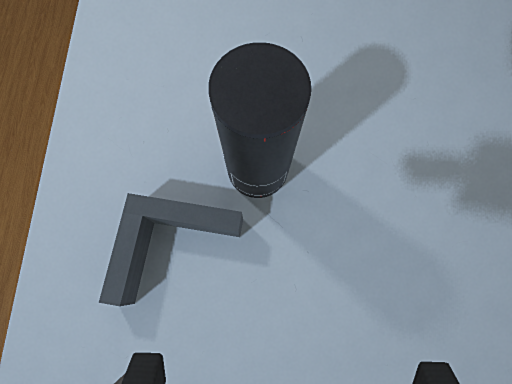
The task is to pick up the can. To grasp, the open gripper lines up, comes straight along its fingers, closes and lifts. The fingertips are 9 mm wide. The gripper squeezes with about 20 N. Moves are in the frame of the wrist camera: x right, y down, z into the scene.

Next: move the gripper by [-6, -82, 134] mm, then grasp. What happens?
It's held firmly, and lifts cleanly.

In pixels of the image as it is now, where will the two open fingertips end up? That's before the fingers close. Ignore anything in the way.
[208, 139] and [312, 142]

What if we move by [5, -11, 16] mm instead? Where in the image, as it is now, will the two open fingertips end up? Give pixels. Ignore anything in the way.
[194, 309] and [407, 315]
